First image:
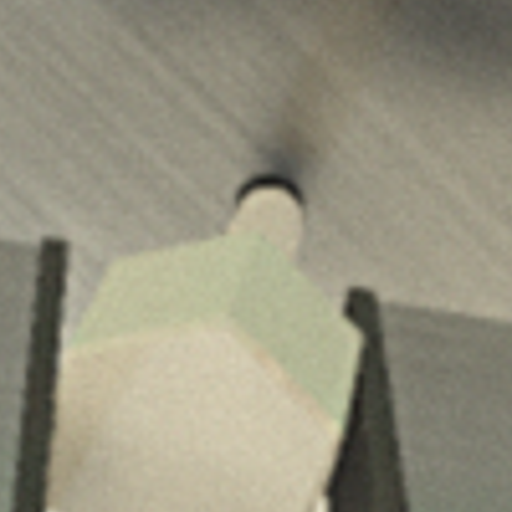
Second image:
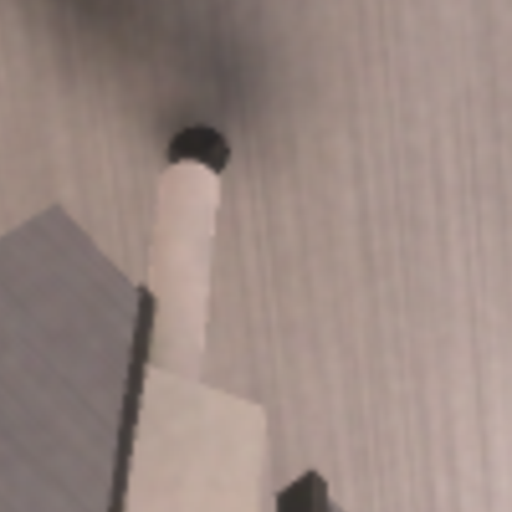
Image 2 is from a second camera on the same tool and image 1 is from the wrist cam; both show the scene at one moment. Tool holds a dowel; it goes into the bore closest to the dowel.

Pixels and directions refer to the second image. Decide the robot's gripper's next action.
Swing the dowel's rear end 8.4° right and 6.1° toward the camera, pivoting on its leading end. Move the dowel 1.0 mm right. Then push it straight in.
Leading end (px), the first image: (269, 221)
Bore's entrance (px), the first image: (270, 206)
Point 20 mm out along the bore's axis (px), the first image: (225, 356)
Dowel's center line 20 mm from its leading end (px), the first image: (234, 320)
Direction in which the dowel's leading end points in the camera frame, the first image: [0.13, -0.27, 0.95]
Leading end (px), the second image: (189, 184)
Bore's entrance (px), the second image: (198, 153)
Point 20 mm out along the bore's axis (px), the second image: (218, 305)
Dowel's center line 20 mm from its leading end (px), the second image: (168, 374)
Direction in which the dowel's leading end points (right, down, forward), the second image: [0.02, -0.45, 0.89]
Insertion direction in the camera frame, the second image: [-0.12, -0.33, 0.94]
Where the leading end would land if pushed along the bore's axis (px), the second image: (186, 158)
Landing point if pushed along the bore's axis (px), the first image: (277, 195)
